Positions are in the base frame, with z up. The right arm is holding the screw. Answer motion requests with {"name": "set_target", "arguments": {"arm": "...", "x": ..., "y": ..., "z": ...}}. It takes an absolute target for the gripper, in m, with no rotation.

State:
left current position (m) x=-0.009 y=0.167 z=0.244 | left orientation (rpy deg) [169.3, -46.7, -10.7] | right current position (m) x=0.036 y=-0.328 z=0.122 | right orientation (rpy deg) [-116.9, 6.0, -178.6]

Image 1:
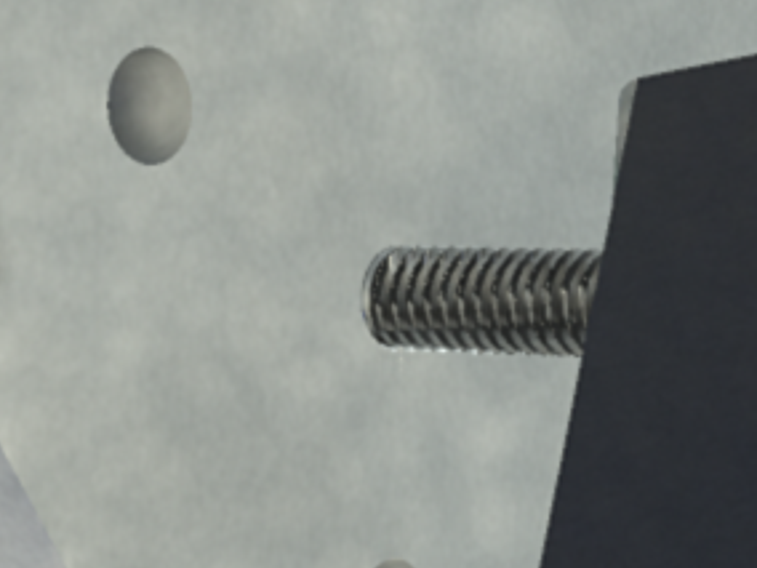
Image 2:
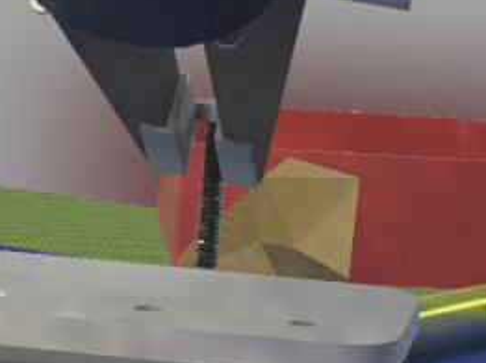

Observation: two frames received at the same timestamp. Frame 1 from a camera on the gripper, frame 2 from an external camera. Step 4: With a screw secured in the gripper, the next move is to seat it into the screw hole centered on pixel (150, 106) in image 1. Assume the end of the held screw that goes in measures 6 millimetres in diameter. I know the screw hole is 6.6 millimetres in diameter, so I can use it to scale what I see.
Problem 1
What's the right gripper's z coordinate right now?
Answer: 0.122
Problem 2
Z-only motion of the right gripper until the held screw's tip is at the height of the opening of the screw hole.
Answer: {"name": "set_target", "arguments": {"arm": "right", "x": 0.036, "y": -0.328, "z": 0.111}}
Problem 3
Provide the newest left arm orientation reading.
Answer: [169.3, -46.7, -10.7]
